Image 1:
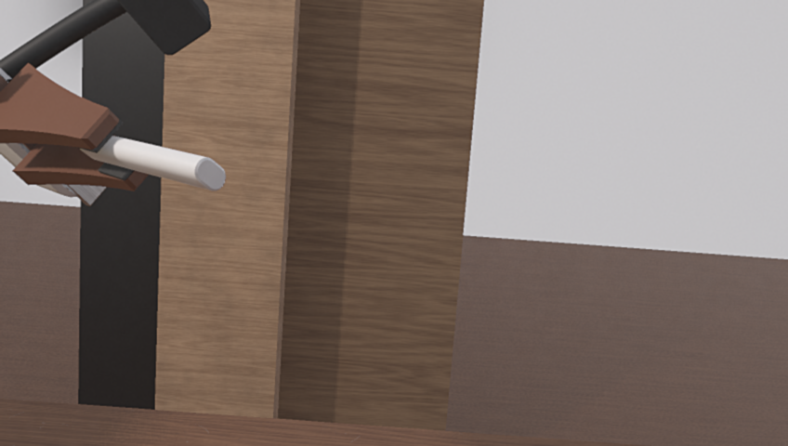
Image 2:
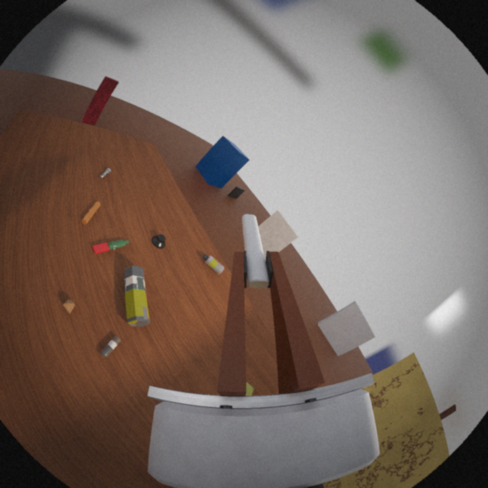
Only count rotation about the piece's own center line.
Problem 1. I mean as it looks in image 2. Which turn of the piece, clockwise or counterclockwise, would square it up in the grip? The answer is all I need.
counterclockwise
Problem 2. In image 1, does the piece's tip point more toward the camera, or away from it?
toward
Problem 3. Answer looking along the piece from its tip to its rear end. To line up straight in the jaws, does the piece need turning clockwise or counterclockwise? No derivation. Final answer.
clockwise
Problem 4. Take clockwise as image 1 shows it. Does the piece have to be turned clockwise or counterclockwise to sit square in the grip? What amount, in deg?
clockwise, 8°
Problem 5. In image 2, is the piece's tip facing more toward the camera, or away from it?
away
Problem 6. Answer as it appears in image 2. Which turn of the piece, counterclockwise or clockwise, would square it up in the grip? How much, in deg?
counterclockwise, 8°
